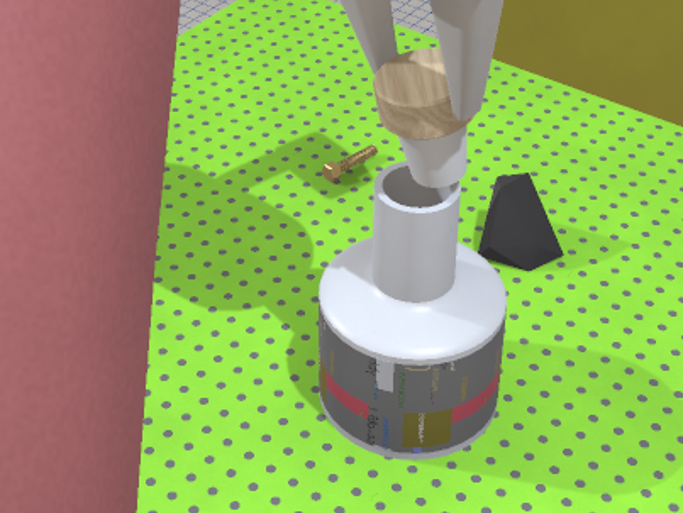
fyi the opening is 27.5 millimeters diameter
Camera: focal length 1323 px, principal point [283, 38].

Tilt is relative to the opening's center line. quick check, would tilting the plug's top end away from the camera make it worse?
no
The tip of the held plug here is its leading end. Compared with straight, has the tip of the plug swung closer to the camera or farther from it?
farther
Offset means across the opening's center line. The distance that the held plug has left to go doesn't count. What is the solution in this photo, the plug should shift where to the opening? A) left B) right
A
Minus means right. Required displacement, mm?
8 mm
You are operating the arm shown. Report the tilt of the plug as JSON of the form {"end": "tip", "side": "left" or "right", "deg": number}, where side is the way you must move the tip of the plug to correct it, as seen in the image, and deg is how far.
{"end": "tip", "side": "left", "deg": 10.1}
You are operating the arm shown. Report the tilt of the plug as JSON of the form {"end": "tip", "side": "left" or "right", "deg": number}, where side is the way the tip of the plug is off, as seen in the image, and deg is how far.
{"end": "tip", "side": "right", "deg": 10.1}
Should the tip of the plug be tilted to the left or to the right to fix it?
The tip should be tilted to the left.
